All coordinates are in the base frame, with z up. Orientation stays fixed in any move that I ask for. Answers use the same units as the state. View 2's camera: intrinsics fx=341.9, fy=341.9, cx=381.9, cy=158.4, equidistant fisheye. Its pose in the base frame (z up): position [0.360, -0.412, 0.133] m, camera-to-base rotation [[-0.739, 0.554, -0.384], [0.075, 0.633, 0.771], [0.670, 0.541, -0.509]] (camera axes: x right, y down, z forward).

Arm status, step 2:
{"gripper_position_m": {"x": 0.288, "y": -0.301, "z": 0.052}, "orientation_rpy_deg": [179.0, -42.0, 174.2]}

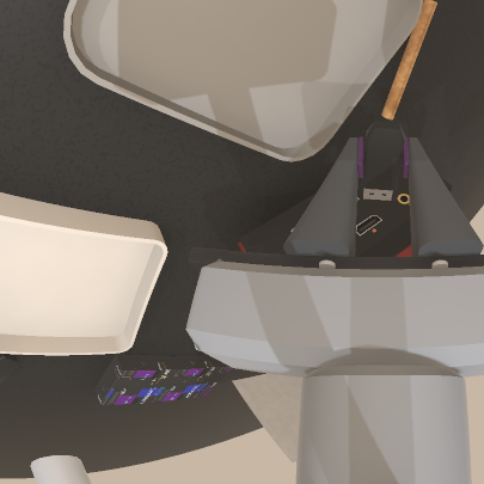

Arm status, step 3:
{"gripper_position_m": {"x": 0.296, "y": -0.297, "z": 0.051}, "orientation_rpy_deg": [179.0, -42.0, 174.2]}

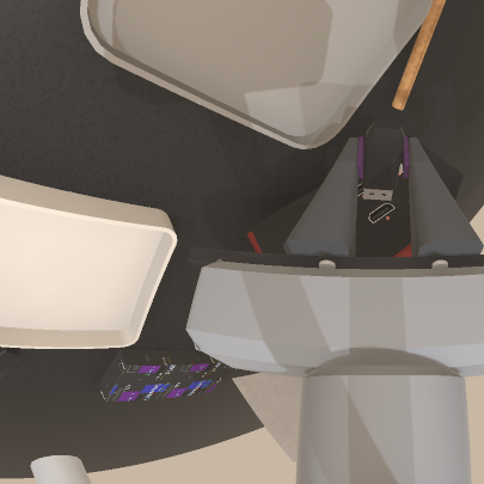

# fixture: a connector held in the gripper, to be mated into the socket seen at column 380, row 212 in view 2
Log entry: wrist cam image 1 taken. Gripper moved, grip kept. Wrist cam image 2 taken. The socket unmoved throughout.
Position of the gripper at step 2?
{"x": 0.288, "y": -0.301, "z": 0.052}
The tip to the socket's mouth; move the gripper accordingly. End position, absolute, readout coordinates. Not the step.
{"x": 0.297, "y": -0.287, "z": 0.054}
